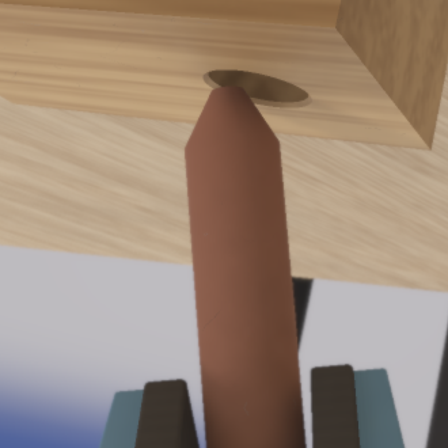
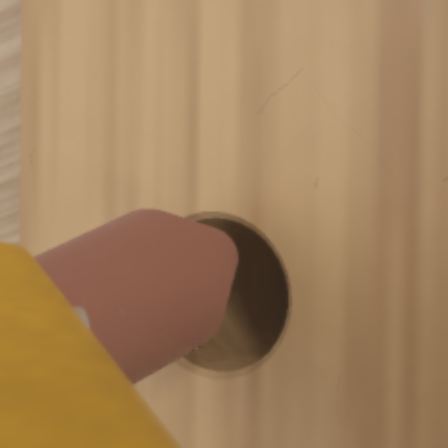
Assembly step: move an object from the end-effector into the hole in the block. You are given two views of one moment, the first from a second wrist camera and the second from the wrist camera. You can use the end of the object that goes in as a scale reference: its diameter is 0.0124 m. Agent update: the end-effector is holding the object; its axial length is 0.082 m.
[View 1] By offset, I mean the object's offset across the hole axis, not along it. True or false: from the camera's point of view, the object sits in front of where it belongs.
False
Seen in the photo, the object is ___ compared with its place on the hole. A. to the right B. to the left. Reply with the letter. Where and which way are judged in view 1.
B
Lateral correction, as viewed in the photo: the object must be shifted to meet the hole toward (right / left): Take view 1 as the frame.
Right
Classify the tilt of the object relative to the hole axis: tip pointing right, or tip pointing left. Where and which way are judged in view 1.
left
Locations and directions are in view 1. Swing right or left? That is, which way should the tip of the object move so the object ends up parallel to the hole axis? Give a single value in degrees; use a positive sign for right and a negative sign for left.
17
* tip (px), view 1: (227, 90)
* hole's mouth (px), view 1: (257, 89)
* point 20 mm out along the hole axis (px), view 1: (224, 238)
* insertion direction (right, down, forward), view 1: [0.21, -0.96, 0.20]
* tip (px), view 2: (216, 252)
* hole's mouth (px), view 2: (213, 295)
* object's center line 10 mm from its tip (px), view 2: (143, 290)
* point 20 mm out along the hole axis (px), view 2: (79, 315)
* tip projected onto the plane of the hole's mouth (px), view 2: (221, 251)
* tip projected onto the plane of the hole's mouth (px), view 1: (228, 85)
